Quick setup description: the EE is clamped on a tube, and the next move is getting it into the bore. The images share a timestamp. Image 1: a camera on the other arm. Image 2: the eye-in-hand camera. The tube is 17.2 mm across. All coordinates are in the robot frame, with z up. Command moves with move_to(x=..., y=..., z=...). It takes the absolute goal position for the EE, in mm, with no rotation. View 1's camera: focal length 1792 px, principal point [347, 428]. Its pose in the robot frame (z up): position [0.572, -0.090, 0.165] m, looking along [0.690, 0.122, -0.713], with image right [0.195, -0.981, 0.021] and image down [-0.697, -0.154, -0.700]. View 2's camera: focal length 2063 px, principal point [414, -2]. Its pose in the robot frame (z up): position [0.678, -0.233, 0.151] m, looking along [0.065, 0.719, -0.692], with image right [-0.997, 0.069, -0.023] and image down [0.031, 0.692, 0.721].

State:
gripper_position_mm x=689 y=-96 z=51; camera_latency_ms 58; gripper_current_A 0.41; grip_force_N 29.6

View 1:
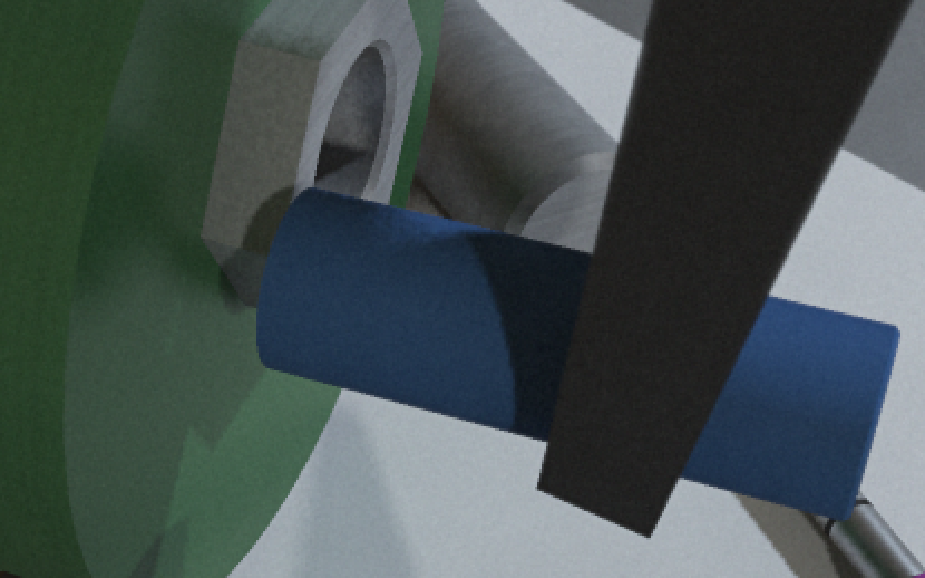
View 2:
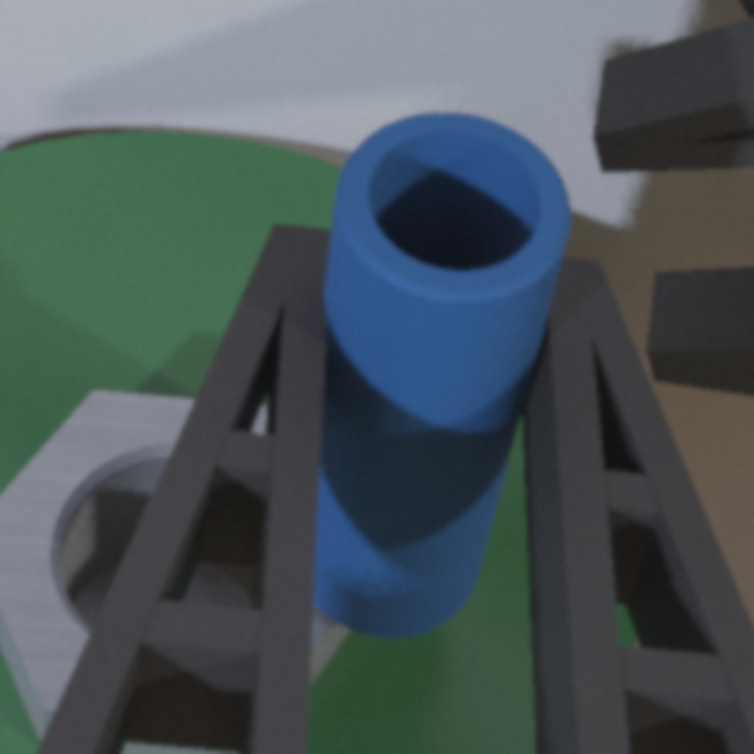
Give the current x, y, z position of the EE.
x=689 y=-96 z=51
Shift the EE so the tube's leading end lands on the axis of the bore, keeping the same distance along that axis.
move_to(x=708, y=-100, z=52)
